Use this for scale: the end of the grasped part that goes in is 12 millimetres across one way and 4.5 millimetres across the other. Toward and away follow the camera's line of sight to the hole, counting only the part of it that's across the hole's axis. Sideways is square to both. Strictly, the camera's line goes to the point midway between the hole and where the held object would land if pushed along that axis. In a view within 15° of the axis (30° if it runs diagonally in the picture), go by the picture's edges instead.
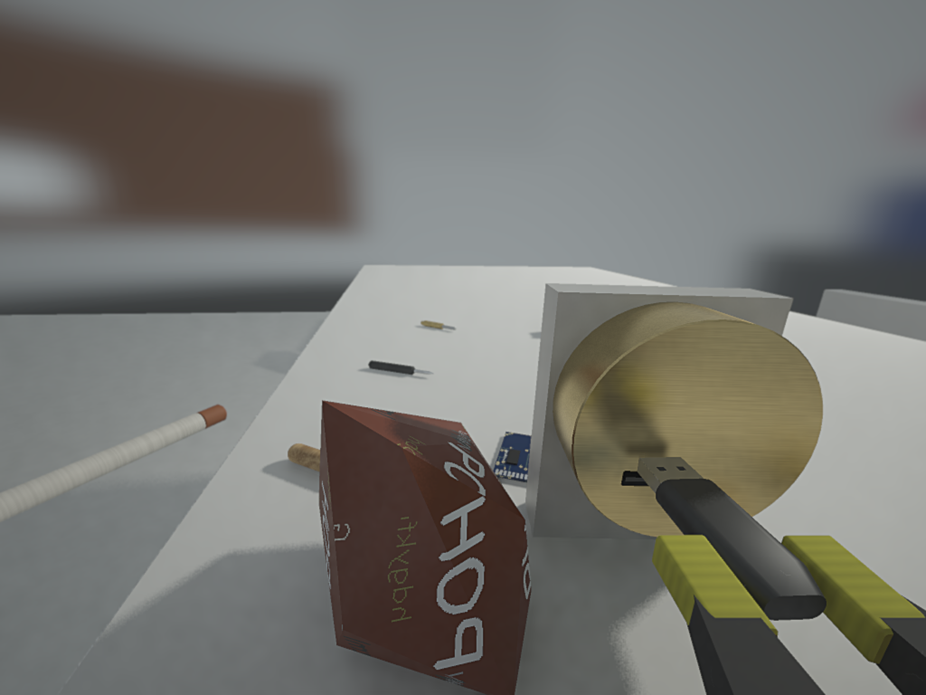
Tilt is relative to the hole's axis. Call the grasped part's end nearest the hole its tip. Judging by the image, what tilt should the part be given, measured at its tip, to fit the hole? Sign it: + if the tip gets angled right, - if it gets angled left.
3°

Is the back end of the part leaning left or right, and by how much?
Right, 3°

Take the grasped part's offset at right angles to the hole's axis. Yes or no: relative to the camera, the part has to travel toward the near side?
No

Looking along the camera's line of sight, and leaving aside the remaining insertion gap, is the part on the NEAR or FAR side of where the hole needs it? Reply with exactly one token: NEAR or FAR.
NEAR
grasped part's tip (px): (658, 464)
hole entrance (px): (643, 478)
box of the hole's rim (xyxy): [620, 470, 666, 486]
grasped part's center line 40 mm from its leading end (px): (778, 590)
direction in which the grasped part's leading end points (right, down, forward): [-0.04, -0.27, 0.96]
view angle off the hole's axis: 43°
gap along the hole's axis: 3 mm
